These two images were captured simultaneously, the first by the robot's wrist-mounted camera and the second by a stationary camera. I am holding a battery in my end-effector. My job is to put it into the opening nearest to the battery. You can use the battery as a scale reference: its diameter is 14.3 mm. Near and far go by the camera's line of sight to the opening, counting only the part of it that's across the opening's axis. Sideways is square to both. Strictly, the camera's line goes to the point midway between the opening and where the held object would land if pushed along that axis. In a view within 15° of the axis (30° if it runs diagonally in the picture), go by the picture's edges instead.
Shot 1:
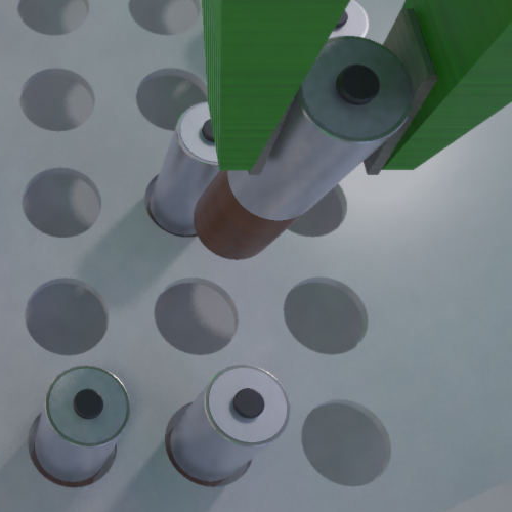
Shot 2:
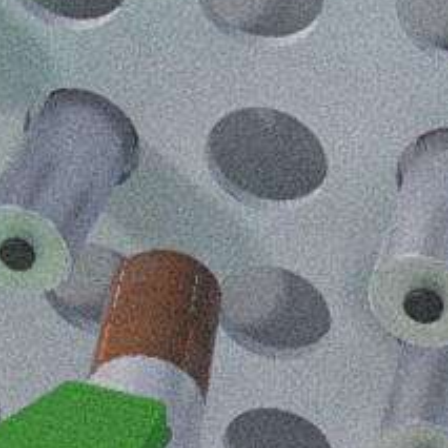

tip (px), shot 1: (233, 221)
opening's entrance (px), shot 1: (196, 315)
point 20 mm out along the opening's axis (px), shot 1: (220, 275)
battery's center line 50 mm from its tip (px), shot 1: (355, 87)
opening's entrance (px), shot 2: (265, 160)
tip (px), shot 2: (165, 293)
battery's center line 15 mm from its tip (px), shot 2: (150, 369)
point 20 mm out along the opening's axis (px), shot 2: (228, 246)
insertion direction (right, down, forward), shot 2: [0.29, -0.54, 0.79]
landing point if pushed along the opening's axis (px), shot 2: (228, 156)
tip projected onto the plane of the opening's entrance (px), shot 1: (193, 292)
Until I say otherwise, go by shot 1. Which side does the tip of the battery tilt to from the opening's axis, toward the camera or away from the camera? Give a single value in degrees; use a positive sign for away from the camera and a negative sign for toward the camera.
7
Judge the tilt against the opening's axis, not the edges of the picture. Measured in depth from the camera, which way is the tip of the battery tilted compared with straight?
Away from the camera
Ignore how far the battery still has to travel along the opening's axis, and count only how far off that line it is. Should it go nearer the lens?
Yes
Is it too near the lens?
No
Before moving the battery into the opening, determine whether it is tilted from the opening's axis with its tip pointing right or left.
left
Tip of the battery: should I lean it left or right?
Right.
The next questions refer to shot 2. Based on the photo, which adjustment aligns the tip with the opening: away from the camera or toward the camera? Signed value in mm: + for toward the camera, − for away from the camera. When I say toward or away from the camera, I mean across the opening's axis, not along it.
2
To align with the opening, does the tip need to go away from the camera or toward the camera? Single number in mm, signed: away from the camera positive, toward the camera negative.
-2
